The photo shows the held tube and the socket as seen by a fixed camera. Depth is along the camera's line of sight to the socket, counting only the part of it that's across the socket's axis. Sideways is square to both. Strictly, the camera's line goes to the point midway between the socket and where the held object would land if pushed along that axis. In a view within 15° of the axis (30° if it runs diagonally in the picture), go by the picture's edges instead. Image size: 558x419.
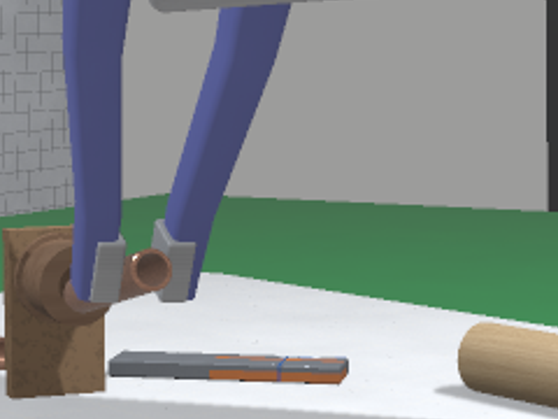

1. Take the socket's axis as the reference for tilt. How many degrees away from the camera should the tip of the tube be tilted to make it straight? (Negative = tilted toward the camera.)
-8°
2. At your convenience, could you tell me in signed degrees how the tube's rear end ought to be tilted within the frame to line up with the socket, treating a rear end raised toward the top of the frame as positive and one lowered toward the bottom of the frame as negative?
-10°
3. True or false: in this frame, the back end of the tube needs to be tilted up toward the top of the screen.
False
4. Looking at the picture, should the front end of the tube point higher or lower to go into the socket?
higher
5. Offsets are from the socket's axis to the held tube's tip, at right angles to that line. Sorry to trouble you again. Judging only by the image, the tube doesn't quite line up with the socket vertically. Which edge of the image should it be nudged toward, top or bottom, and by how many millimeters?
Top, 1.8 mm
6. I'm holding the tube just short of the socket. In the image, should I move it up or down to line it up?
up
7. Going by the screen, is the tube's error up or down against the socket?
The error is down on the screen.
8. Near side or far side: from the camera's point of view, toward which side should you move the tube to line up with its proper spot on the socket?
Far side
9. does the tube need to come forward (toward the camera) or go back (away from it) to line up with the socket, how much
back, 2.5 mm
